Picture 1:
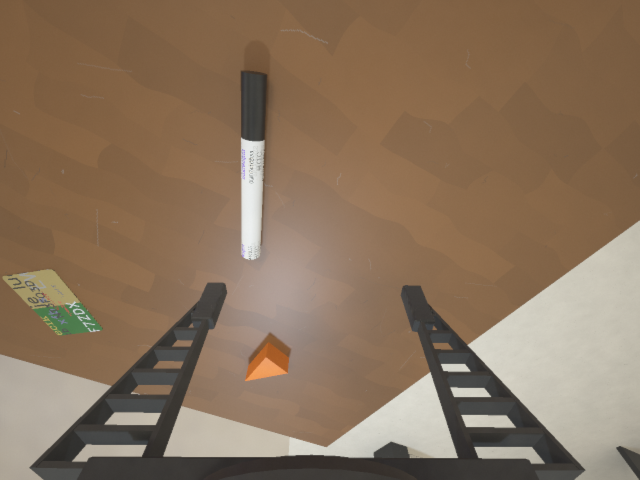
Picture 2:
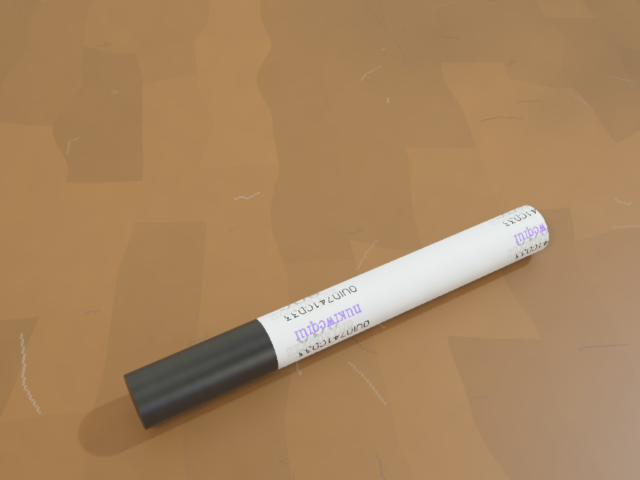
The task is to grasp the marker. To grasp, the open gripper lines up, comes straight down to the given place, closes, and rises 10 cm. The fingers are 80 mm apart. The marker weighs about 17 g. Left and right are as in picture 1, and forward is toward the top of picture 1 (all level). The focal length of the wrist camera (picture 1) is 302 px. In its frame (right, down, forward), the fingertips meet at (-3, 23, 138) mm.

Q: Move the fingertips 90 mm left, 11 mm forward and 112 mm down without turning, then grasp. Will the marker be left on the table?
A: Yes.
